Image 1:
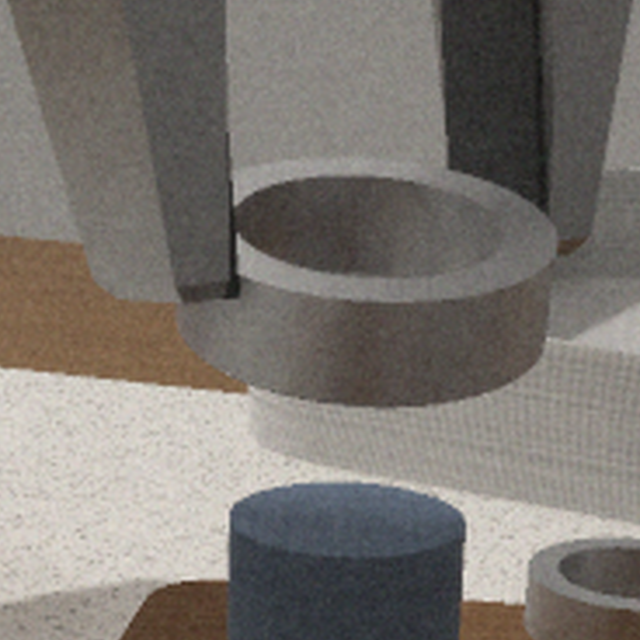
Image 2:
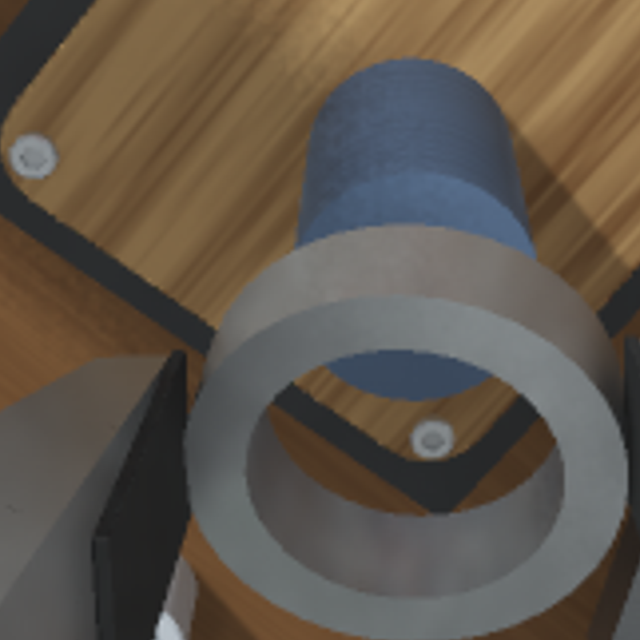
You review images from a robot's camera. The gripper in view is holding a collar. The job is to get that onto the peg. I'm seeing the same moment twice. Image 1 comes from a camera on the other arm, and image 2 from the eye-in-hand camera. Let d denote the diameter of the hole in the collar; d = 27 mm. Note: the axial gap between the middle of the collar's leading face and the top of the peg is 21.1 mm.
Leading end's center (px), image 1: (361, 325)
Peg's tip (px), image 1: (347, 517)
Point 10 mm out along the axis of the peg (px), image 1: (351, 426)
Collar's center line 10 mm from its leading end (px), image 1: (367, 233)
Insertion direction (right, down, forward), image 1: [-0.03, 0.93, 0.38]
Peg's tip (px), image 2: (415, 289)
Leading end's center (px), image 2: (415, 400)
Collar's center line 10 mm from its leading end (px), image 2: (406, 473)
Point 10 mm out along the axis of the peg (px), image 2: (417, 332)
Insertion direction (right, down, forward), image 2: [-0.07, -0.35, 0.94]
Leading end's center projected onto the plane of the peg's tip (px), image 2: (412, 303)
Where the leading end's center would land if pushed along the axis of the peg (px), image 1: (353, 522)
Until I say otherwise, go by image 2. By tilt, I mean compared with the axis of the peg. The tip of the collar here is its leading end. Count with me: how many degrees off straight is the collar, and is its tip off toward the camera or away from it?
10 degrees, toward the camera.
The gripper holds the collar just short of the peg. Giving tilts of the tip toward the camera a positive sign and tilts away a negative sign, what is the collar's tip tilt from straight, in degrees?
+10°
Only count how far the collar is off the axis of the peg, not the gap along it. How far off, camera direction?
1.5 mm too far from the camera.
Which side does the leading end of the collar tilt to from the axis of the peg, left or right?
Right
